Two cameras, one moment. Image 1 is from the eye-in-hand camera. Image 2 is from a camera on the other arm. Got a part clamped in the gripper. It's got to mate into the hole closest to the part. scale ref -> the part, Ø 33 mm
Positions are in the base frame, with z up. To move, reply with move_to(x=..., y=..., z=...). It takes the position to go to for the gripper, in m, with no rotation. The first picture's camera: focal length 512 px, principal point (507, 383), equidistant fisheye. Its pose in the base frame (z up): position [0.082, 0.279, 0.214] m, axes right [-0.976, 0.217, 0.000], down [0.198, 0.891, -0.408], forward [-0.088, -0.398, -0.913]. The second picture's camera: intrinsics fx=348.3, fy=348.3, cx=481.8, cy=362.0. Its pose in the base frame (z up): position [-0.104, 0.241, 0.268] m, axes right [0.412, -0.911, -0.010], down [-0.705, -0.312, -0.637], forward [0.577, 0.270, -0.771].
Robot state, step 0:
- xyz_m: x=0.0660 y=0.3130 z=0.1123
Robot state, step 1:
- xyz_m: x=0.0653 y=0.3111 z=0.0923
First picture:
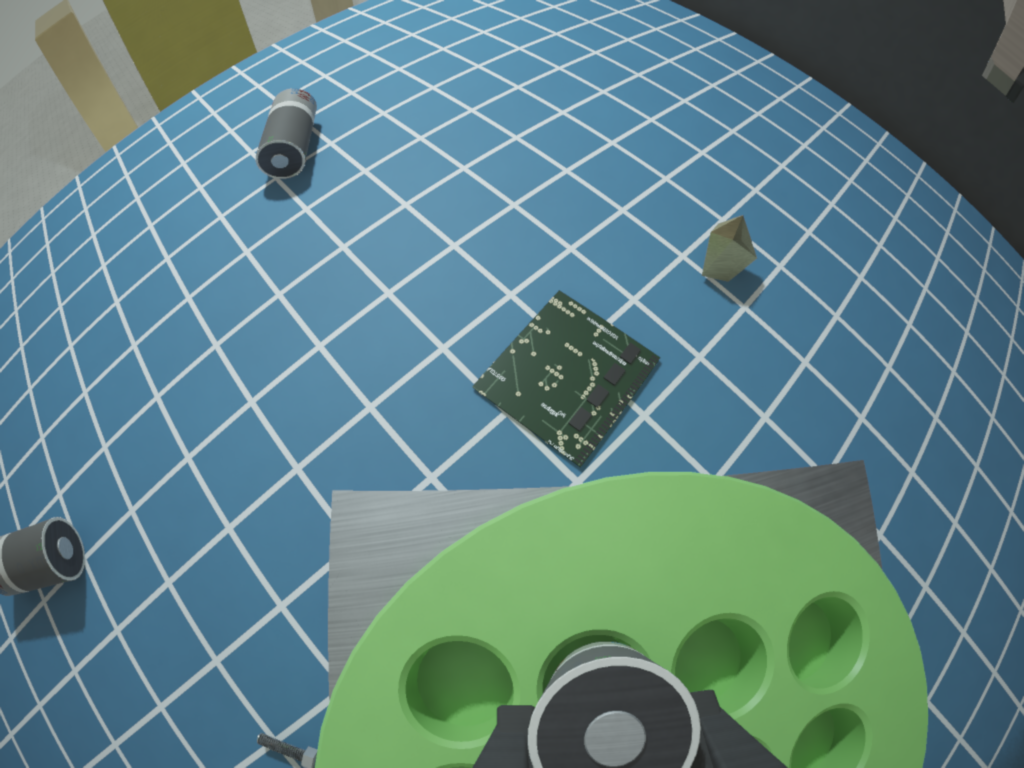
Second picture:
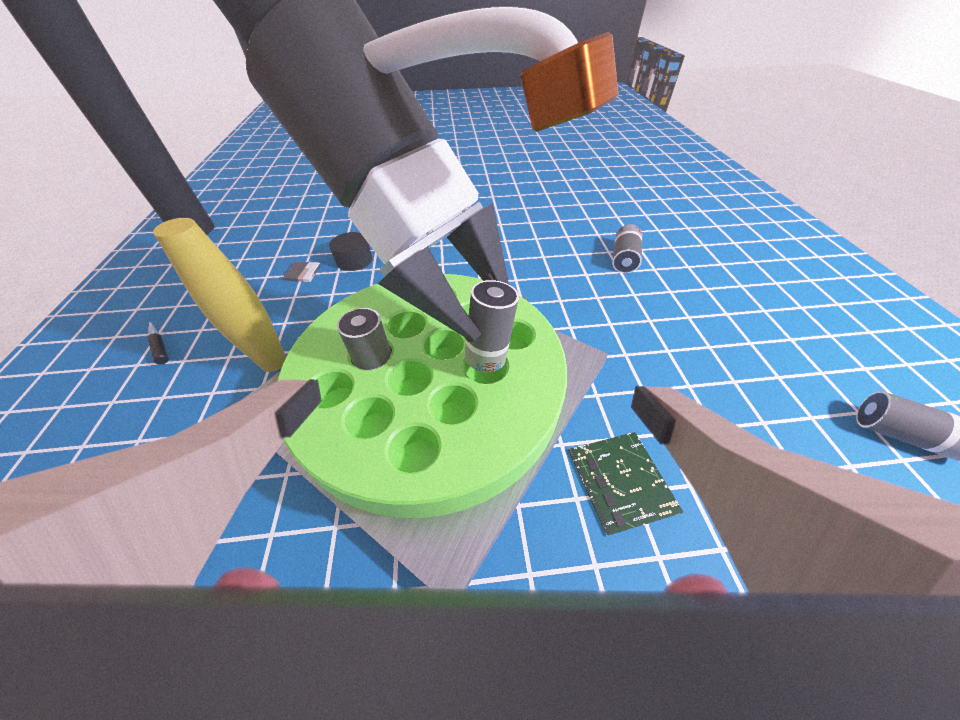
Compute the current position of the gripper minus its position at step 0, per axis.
x=-0.0007 y=-0.0019 z=-0.0200

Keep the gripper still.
move_to(x=0.0653, y=0.3111, z=0.0923)
